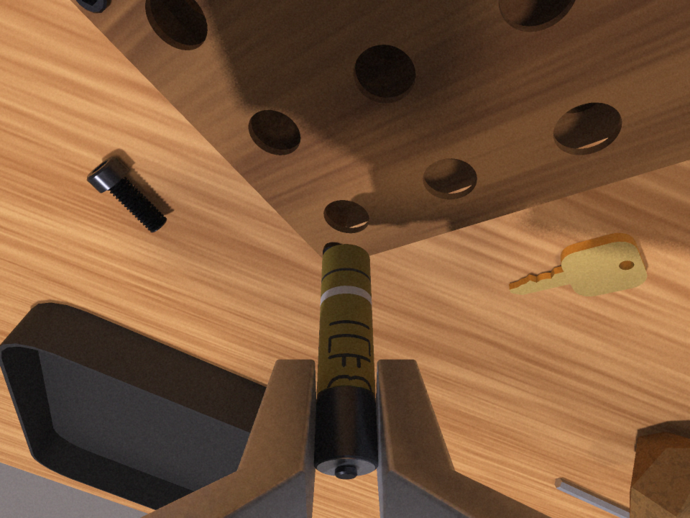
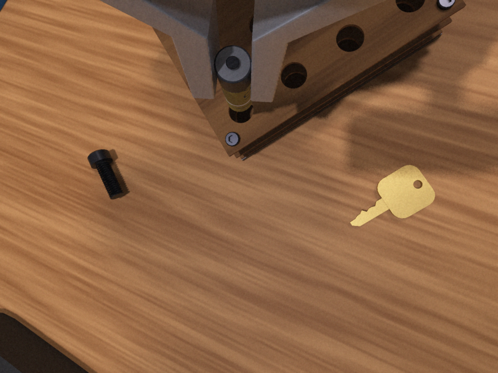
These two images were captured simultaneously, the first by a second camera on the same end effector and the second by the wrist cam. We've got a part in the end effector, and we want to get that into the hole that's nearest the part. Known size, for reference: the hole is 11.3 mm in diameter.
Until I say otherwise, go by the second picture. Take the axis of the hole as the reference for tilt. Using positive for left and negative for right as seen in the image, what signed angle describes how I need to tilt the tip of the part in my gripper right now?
-10°
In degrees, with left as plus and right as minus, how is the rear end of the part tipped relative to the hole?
-10°
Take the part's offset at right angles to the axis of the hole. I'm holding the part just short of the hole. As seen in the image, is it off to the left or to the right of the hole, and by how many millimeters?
To the right, 2.6 mm
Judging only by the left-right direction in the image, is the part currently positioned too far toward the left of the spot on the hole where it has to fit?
No
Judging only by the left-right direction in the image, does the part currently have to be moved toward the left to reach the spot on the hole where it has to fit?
Yes
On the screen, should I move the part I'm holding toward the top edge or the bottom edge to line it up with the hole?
bottom
